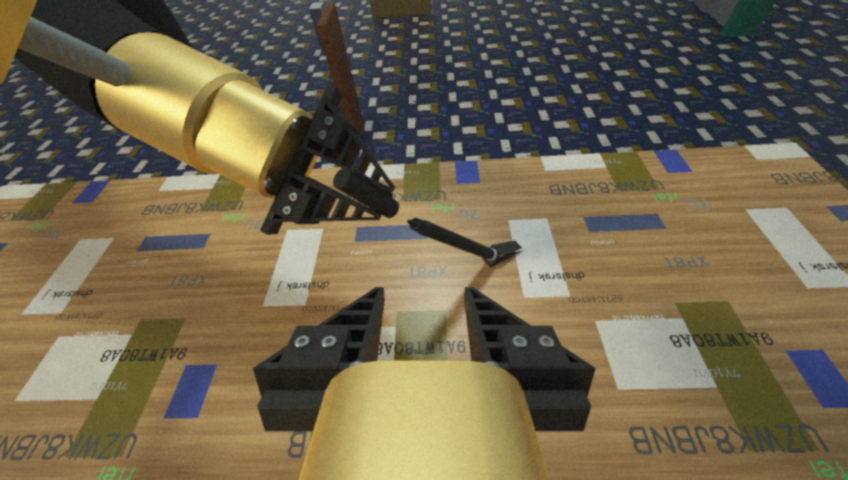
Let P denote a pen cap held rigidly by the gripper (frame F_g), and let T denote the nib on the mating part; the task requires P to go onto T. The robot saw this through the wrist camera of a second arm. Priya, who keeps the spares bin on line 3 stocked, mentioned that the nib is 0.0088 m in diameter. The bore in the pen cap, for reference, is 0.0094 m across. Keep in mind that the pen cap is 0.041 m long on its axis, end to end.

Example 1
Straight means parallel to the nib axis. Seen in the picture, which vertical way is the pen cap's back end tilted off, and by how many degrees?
Up, 7°
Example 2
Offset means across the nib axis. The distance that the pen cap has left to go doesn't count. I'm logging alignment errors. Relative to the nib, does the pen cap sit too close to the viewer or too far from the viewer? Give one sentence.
It sits too far from the viewer.
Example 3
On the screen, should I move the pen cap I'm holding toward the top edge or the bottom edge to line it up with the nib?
bottom
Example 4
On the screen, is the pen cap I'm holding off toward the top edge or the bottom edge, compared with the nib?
top
